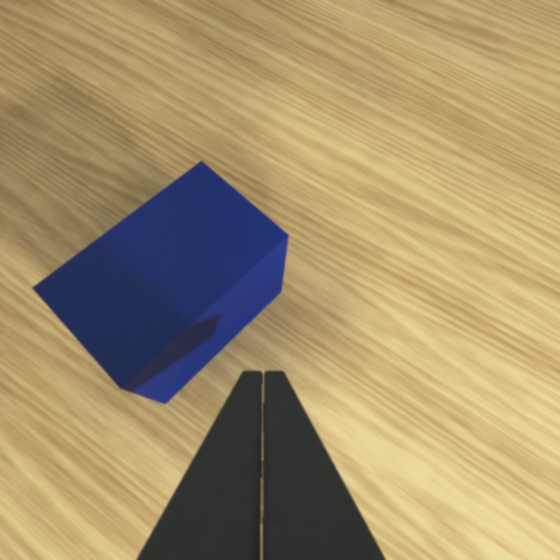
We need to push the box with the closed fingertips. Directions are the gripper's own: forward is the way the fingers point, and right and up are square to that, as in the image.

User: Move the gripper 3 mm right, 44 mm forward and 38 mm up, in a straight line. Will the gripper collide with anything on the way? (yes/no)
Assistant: yes

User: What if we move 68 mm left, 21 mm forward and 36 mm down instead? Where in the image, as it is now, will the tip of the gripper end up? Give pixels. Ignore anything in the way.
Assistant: (81, 422)
